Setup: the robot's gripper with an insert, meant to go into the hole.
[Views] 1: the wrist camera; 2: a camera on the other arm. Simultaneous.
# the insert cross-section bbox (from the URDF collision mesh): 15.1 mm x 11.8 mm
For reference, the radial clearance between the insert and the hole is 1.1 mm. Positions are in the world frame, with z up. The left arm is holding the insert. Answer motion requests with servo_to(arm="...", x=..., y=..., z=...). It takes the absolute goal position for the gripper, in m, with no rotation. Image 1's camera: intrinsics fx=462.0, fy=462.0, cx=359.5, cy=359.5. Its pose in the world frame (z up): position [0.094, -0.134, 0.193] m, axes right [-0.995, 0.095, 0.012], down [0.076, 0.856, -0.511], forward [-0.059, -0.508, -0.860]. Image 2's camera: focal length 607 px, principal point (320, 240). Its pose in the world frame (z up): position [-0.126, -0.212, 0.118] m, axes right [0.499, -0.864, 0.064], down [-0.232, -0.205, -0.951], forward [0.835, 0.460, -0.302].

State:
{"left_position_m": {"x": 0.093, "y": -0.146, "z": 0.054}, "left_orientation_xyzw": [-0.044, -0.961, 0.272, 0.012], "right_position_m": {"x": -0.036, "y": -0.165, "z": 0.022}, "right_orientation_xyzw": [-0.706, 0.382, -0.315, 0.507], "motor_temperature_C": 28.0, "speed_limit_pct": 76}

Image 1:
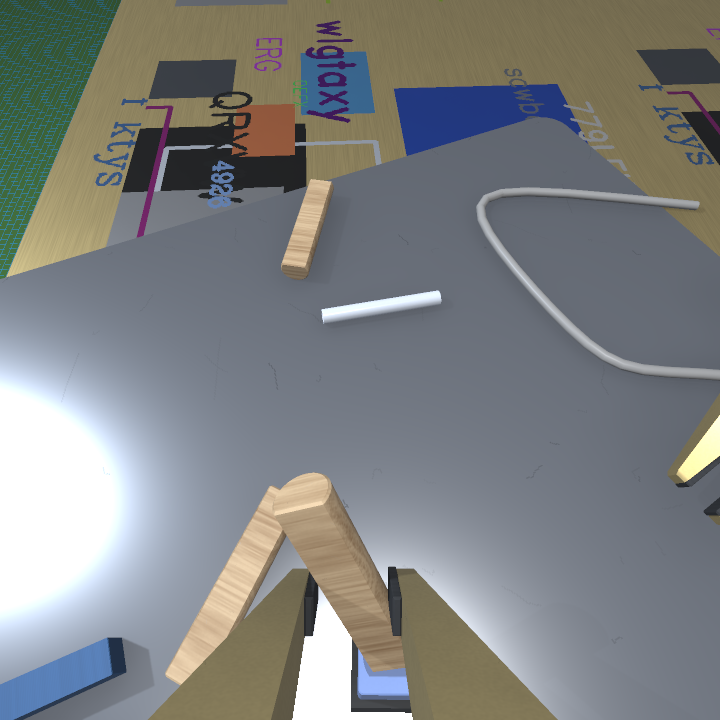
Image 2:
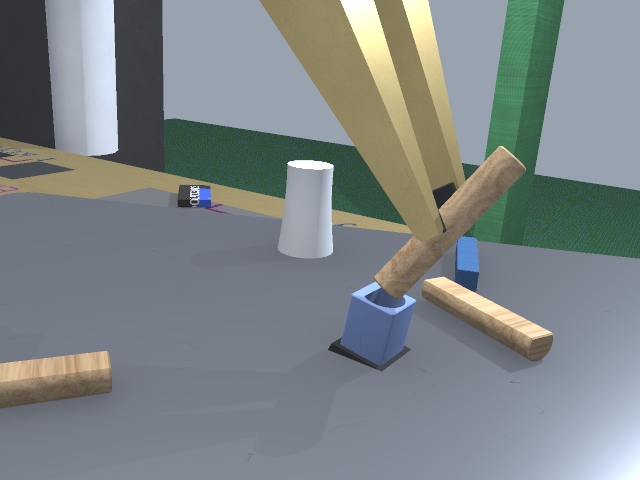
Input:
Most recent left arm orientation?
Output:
[-0.044, -0.961, 0.272, 0.012]
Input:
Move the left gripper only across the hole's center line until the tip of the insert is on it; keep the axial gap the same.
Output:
servo_to(arm="left", x=0.093, y=-0.146, z=0.054)
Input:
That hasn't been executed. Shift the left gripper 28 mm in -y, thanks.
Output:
servo_to(arm="left", x=0.093, y=-0.174, z=0.054)
